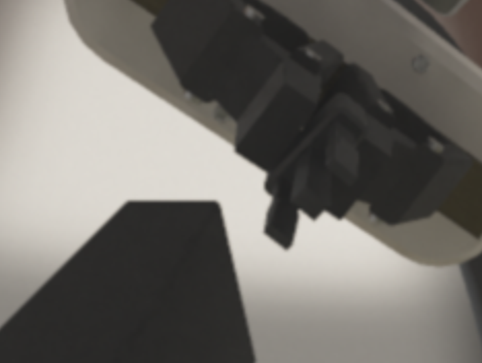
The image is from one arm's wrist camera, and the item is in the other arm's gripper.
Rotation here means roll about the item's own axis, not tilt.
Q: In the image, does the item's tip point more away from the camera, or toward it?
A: Toward
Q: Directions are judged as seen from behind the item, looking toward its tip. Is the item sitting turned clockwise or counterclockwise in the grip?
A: Counterclockwise
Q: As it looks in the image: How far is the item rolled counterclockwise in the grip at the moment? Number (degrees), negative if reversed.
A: -6
